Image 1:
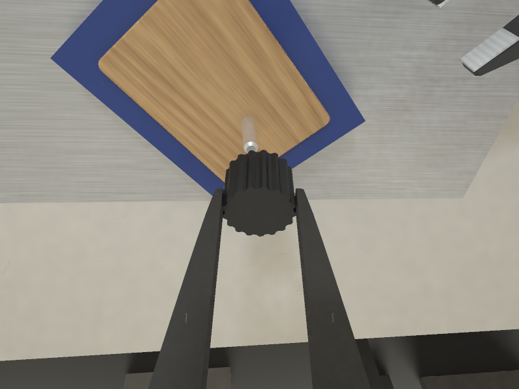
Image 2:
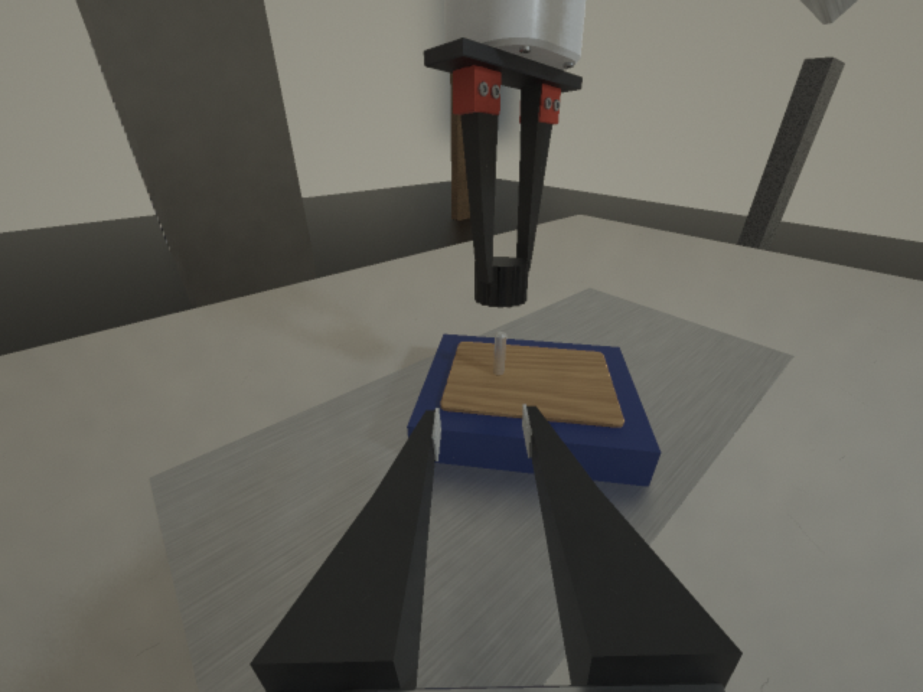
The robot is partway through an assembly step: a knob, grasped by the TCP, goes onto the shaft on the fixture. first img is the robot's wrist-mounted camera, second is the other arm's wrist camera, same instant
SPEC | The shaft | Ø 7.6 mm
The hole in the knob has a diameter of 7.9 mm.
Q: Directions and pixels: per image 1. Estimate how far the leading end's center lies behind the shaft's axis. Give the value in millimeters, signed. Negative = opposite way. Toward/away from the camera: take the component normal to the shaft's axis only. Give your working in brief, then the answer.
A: Image 1: leading end at (259, 176), shaft at (251, 149)
Image 2: leading end at (500, 300), shaft at (501, 333)
Let g be the gap along the axis, d the offset away from image 1's camera, and s the offset to the right in image 1
s ≈ 2.2 mm
In image 1 it looks 12.8 mm out along the axis: 0.53 g + 0.85 d - 0.01 s = 12.8
In image 2 it looks 19.8 mm out along the axis: 0.88 g + 0.26 d - 0.4 s = 19.8
Solving: g = 23.3 mm, d = 0.5 mm
Answer: 0.5
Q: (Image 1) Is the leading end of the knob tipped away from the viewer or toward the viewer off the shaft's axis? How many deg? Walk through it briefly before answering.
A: If it were straight, the knob would be seen about 37° from end-on
It's seen about 42° from end-on
Its rear end leans 42 - 37 = 5° away from the viewer, so its leading end points toward the viewer
Answer: Toward, 5°
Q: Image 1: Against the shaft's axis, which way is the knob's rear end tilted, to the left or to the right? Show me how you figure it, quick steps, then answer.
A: Leading end at (259, 176)
20 mm back along its center line: (259, 207)
If it were straight, that would be at (263, 204)
The difference has a component of 4.3 px to the left
At about 2.35 px/mm, that's 4.3 / 2.35 = 1.8 mm
Its rear end leans asin(1.8 / 20) = 5° that way, so its leading end points to the right
Answer: Left
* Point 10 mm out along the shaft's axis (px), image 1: (252, 160)
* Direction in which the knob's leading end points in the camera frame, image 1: [0.00, -0.71, 0.70]
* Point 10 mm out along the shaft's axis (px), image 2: (501, 319)
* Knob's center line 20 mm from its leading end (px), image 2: (501, 266)
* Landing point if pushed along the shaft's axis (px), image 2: (498, 334)
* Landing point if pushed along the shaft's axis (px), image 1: (255, 149)
